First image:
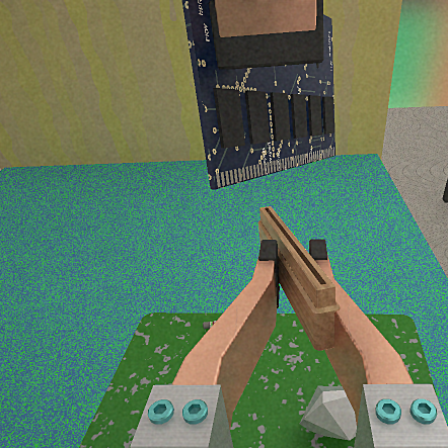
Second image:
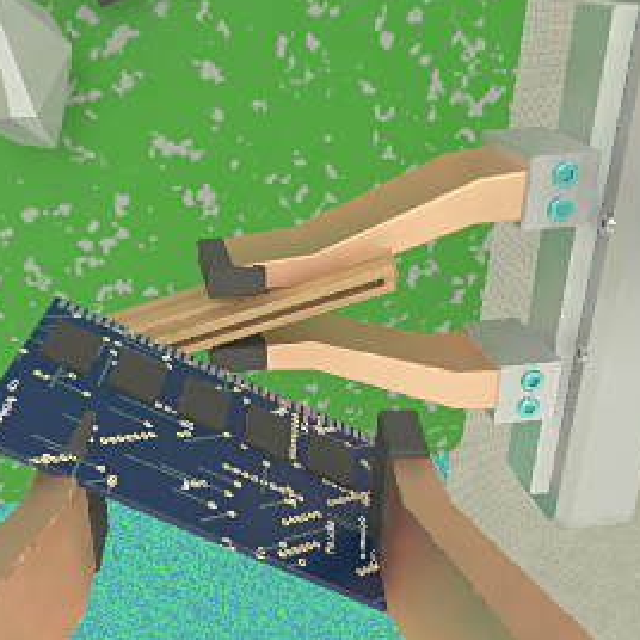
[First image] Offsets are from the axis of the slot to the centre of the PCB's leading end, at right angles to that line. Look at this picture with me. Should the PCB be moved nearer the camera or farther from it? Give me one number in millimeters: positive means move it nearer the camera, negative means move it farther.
-9.4 mm
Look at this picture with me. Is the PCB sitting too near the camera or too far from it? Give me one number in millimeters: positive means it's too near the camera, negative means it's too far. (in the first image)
+9.4 mm
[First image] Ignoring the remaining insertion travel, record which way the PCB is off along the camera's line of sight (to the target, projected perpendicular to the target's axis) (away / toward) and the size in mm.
Toward, 9.4 mm
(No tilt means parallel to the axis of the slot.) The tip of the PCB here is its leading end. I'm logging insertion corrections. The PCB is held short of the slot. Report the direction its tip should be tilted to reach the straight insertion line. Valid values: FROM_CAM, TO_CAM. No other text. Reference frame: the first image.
FROM_CAM
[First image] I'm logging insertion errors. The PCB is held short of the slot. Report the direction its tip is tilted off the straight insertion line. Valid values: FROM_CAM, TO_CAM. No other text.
TO_CAM
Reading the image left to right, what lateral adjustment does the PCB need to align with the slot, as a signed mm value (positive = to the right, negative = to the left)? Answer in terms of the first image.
-2.4 mm
